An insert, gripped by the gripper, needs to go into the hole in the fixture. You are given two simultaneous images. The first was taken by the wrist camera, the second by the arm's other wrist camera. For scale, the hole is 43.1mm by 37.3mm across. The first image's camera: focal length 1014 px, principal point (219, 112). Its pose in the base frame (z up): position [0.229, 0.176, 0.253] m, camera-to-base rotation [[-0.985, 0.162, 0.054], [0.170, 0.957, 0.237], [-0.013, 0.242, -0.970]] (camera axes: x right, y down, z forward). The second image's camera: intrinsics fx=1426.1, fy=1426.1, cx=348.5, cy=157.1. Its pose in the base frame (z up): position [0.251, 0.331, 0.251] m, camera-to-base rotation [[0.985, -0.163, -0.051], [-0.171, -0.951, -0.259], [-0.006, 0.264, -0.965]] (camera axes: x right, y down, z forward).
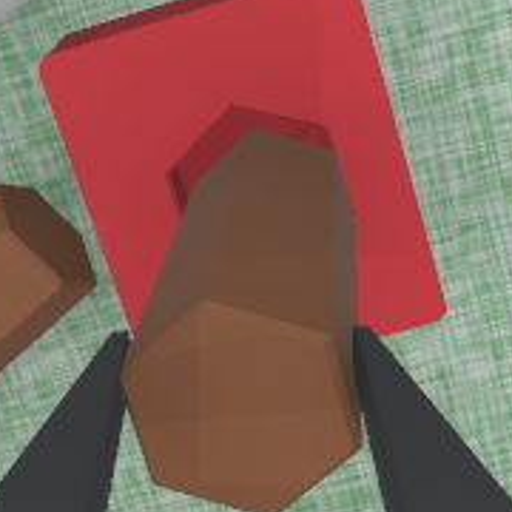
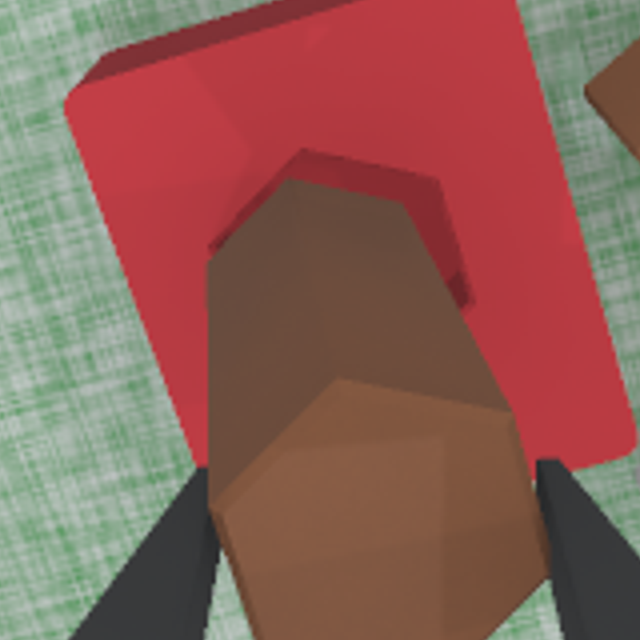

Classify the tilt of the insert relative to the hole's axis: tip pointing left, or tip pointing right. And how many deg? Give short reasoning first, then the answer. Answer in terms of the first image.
Tip at (276, 202)
50 mm back along its center line: (258, 303)
If it were straight, that would be at (287, 294)
The difference has a component of 30.3 px left
At about 5.58 px/mm, that's 30.3 / 5.58 = 5.4 mm
Its tail end leans asin(5.4 / 50) = 6° that way, so its tip points right
So: right, 6°

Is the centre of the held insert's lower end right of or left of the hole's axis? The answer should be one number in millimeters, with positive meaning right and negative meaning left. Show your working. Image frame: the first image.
Tip at (276, 202), hole at (260, 195)
Gap along the axis ≈ 4.4 mm
Pushed straight in, it lands at (275, 196)
Its miss has a component of 15.4 px right
Scale that way ≈ 4.33 px/mm
Offset = 15.4 / 4.33 = 3.6 mm
So: 3.6

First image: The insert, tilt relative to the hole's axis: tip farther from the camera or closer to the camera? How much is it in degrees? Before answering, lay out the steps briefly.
Tip at (276, 202)
50 mm back along its center line: (258, 303)
If it were straight, that would be at (287, 294)
The difference has a component of 6.6 px farther from the camera
At about 5.16 px/mm, that's 6.6 / 5.16 = 1.3 mm
Its tail end leans asin(1.3 / 50) = 1° that way, so its tip points closer to the camera
So: closer, 1°
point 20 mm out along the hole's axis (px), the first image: (262, 226)
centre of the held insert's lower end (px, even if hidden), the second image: (320, 283)
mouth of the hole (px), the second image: (343, 275)
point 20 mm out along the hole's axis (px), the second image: (341, 320)
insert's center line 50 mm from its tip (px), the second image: (351, 405)
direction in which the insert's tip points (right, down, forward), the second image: [-0.10, -0.23, 0.97]
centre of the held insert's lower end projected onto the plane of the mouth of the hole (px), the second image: (321, 274)

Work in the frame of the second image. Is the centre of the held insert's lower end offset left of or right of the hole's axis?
left

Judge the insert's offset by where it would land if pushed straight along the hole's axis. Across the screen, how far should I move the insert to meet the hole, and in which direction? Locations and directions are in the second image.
3.6 mm to the right

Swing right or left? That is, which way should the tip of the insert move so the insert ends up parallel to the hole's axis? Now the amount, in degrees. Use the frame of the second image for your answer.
right, 6°
